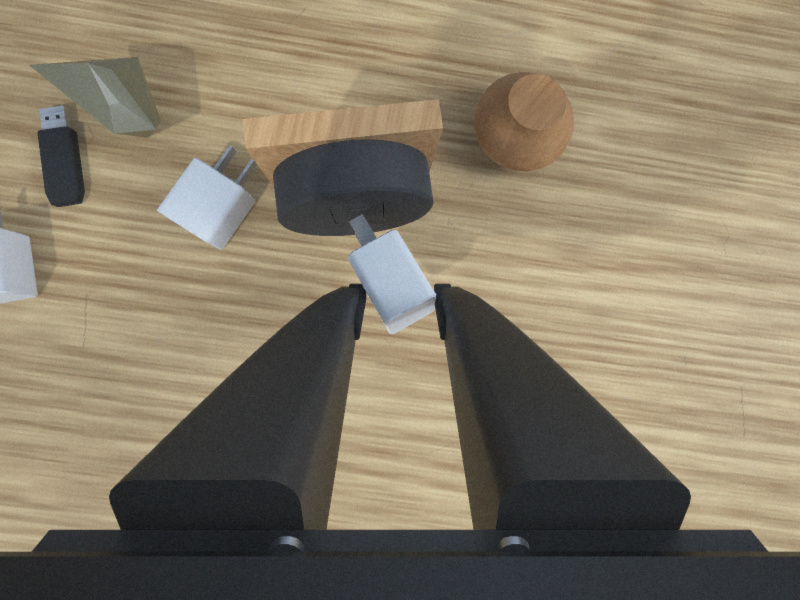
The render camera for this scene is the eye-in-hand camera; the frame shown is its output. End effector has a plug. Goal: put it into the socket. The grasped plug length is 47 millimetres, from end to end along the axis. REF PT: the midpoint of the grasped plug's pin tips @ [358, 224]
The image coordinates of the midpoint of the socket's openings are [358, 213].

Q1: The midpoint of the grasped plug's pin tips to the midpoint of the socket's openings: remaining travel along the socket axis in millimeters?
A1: 4.4 mm
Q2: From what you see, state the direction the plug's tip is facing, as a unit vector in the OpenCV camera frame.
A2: [-0.49, -0.84, 0.24]
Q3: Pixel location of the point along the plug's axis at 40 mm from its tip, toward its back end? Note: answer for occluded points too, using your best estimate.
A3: [404, 302]
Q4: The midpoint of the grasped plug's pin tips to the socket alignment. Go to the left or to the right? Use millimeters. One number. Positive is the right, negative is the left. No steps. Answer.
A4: +0.6
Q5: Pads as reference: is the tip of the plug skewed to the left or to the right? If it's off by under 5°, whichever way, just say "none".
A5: left
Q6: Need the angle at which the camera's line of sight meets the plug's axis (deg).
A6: 65°
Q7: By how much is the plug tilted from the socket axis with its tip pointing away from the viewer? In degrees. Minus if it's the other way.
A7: +12
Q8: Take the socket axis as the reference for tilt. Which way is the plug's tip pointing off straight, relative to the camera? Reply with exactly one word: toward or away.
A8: away
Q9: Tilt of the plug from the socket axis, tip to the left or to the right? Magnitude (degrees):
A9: left, 21°
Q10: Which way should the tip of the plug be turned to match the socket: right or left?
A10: Right
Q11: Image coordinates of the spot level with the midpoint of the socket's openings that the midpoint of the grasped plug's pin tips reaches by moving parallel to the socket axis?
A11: [356, 214]
